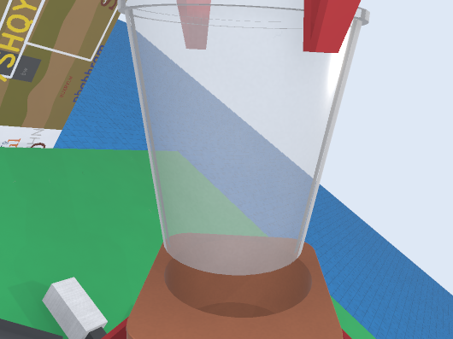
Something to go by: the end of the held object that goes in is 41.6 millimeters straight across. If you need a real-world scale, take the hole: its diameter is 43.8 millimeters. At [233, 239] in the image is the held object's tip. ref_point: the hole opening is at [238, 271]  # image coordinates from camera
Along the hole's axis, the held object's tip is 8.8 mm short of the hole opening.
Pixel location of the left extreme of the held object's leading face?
[164, 235]

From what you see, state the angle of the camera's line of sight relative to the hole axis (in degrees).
60°

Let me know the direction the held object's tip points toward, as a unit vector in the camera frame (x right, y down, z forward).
[-0.05, 0.95, 0.30]

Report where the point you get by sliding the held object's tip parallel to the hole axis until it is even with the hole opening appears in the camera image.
[232, 264]

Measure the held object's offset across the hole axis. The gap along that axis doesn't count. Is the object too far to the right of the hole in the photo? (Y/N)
N

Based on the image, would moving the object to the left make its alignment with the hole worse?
Yes

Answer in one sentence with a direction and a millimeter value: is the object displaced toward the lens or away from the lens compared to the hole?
It is displaced 4.0 mm away from the lens.

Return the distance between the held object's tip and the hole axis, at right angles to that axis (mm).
4.5 mm
